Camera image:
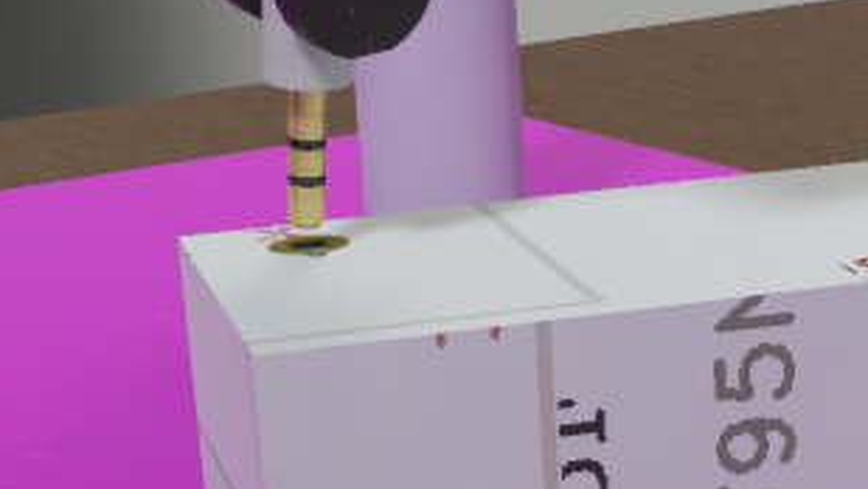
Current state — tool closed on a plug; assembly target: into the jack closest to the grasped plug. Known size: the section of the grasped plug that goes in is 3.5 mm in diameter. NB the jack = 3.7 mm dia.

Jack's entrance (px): [308, 244]
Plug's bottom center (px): [306, 225]
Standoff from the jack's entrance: 2.3 mm
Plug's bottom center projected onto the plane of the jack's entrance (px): [308, 249]

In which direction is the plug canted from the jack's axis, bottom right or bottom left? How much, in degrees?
Left, 5.4°

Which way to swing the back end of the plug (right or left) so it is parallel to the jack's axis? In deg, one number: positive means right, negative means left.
-5.4

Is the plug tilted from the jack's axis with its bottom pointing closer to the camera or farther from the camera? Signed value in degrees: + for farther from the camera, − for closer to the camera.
6.3

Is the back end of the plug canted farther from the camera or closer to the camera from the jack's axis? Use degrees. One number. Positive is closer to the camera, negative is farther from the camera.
6.3
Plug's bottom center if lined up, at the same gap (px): [306, 220]

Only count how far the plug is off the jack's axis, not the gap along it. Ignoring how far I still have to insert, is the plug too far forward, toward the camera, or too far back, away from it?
It's too far forward.
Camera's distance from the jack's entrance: 24.6 cm
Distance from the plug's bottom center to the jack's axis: 2.0 mm
